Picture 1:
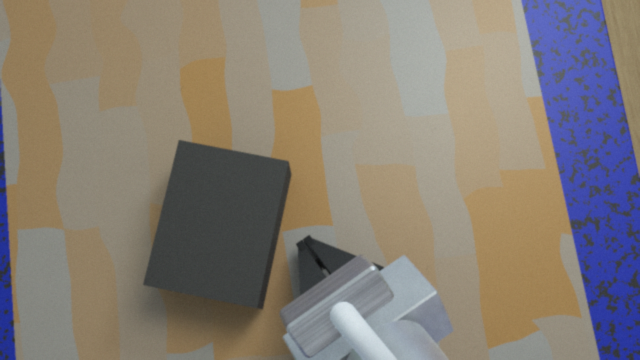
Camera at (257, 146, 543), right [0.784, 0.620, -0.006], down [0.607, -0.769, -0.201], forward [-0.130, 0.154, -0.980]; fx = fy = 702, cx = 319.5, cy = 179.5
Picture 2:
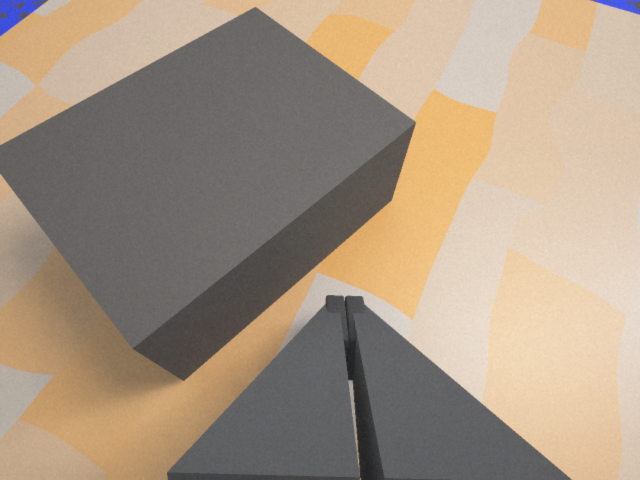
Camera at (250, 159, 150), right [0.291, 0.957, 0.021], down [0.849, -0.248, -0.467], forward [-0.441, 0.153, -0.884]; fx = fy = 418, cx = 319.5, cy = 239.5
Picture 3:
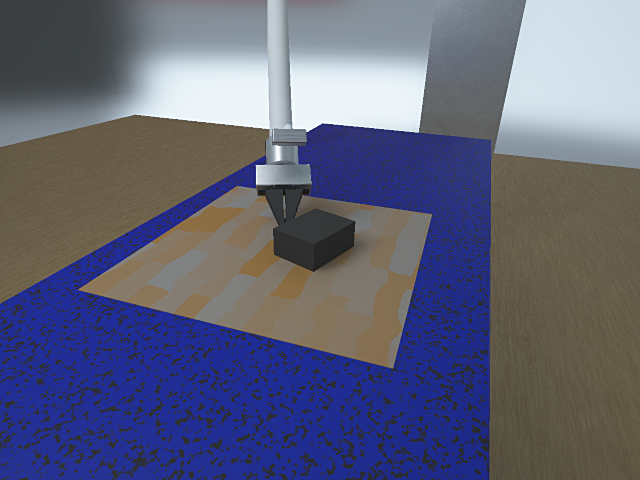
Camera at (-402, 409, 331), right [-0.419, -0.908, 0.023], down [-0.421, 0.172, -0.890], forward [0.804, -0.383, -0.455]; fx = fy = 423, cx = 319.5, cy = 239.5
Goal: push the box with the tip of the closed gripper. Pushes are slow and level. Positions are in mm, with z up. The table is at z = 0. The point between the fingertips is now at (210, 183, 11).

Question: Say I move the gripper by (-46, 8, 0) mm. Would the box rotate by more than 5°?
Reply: Yes

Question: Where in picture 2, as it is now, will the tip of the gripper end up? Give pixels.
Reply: (325, 200)

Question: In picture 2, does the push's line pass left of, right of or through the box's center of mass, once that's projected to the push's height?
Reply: Right of it

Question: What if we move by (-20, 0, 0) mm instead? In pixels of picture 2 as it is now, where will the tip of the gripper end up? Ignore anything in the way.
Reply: (326, 262)

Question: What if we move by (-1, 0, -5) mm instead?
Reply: (341, 315)

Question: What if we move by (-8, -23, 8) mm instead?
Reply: (269, 303)
